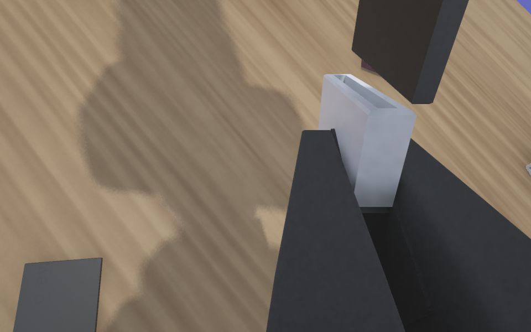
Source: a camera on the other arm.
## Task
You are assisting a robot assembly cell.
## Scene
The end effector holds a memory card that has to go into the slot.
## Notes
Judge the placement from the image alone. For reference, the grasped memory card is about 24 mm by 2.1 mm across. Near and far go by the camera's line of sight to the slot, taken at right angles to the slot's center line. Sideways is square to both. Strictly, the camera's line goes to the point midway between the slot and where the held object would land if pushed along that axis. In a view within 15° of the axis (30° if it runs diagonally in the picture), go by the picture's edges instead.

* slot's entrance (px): [357, 87]
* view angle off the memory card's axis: 75°
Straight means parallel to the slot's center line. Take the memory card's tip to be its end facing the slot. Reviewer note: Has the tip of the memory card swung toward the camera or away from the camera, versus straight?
The tip has swung 7° away from the camera.
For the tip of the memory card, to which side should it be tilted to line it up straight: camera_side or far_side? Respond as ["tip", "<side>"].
["tip", "camera_side"]
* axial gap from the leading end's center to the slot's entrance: 3.6 mm
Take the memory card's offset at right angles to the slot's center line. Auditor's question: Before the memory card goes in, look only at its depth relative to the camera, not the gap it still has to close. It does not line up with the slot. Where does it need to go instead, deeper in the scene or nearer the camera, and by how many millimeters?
Deeper in the scene, 6.3 mm
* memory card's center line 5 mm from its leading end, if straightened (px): [388, 29]
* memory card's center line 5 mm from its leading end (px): [390, 30]
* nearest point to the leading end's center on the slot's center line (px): [361, 64]
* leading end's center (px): [381, 70]
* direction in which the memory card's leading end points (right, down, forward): [0.01, 0.82, 0.57]
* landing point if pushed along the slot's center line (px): [375, 97]
